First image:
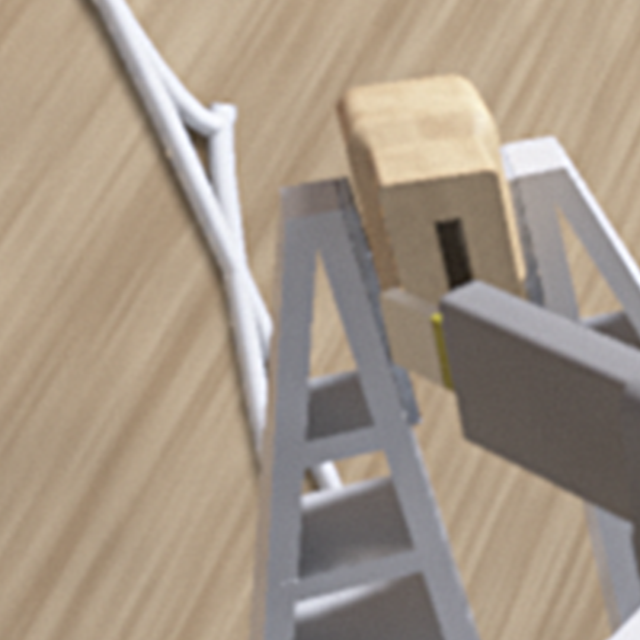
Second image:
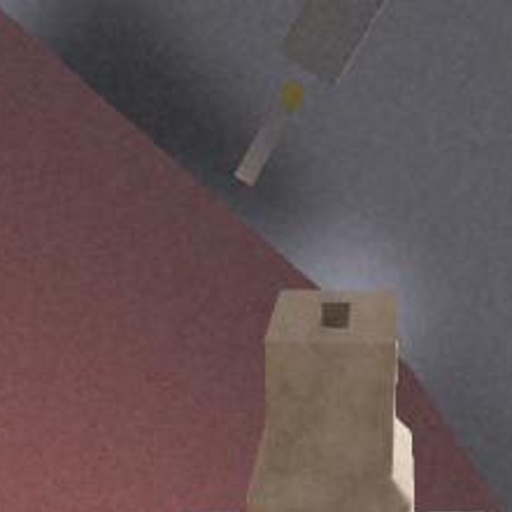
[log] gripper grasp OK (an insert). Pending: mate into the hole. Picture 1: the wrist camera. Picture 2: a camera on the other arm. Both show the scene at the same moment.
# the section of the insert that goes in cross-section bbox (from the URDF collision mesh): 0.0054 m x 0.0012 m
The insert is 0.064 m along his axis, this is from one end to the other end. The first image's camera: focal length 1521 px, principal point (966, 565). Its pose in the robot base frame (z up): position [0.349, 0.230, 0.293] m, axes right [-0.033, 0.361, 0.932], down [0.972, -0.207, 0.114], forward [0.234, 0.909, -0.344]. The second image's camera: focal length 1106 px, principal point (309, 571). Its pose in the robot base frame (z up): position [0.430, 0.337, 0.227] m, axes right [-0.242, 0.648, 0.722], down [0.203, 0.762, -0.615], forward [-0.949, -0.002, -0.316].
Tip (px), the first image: (392, 325)
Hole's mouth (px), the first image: (456, 259)
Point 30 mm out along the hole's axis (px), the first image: (519, 426)
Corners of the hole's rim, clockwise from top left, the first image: (433, 221), (461, 217), (478, 295), (451, 300)
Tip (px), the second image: (248, 169)
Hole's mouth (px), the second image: (334, 314)
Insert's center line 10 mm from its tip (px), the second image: (330, 24)
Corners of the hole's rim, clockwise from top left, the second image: (322, 302), (350, 302), (347, 327), (317, 327)
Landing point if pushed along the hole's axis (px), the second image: (253, 315)
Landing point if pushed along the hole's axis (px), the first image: (380, 278)
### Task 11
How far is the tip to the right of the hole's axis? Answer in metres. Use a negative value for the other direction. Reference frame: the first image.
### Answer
-0.0056
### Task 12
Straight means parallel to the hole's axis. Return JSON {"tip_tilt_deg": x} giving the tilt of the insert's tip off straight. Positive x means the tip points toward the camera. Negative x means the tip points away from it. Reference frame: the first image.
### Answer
{"tip_tilt_deg": 10}
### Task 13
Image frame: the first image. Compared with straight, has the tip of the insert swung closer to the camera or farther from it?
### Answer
closer
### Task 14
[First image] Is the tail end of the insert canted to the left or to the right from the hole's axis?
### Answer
Right
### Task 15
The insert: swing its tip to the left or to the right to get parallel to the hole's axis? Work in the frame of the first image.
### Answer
Right
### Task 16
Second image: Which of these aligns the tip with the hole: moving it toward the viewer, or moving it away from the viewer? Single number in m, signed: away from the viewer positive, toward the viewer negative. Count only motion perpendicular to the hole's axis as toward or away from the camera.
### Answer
0.0001
